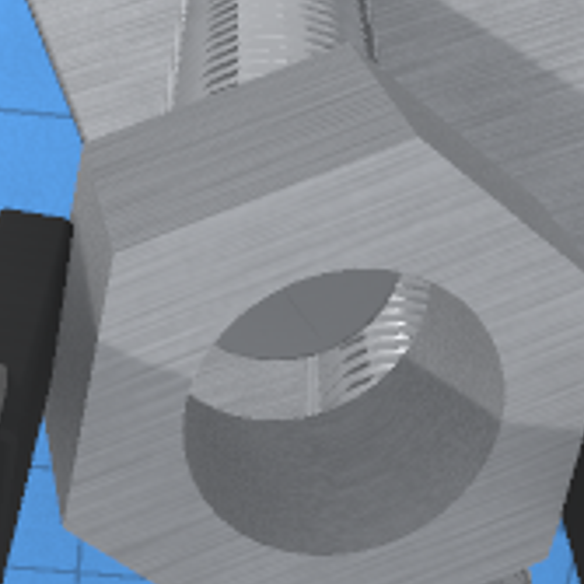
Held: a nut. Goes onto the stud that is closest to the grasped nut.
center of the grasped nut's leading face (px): [289, 294]
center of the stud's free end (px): [276, 247]
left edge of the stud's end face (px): [153, 248]
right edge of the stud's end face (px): [399, 246]
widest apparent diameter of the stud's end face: 246 px
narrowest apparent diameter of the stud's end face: 224 px
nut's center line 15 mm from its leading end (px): [329, 381]
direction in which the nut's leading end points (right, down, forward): [-0.20, -0.44, 0.87]
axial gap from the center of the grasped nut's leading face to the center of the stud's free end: 9.9 mm
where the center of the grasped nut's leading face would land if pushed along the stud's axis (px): [288, 246]
